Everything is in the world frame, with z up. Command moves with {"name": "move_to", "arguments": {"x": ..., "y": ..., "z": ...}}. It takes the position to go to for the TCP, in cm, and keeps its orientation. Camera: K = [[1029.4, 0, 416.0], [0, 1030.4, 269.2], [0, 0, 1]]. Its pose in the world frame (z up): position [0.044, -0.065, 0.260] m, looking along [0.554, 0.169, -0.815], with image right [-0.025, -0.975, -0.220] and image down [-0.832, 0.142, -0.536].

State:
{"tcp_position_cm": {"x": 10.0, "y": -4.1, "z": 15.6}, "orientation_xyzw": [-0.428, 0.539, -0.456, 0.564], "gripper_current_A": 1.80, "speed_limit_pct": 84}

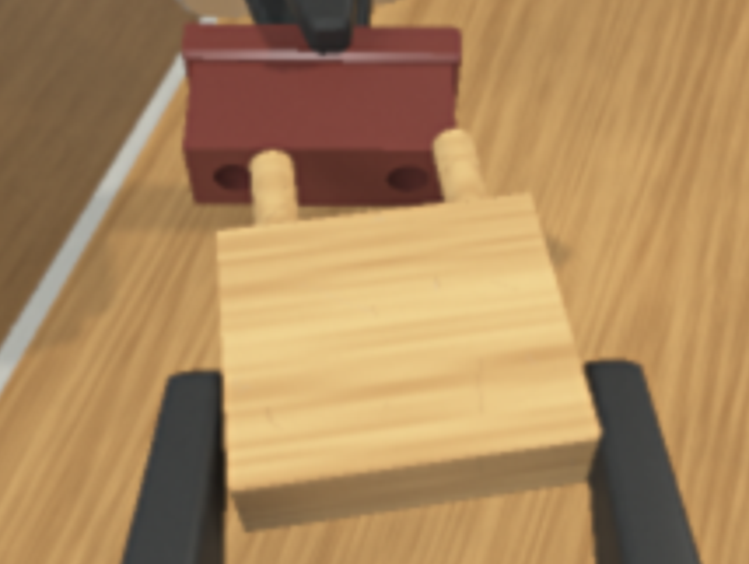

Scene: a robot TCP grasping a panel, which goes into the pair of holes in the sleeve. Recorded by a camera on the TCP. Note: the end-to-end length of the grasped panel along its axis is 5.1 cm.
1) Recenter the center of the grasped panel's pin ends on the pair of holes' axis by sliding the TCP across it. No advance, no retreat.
{"name": "move_to", "arguments": {"x": 10.0, "y": -3.3, "z": 14.9}}
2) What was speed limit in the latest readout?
84%
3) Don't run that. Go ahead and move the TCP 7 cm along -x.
{"name": "move_to", "arguments": {"x": 3.0, "y": -4.1, "z": 15.6}}
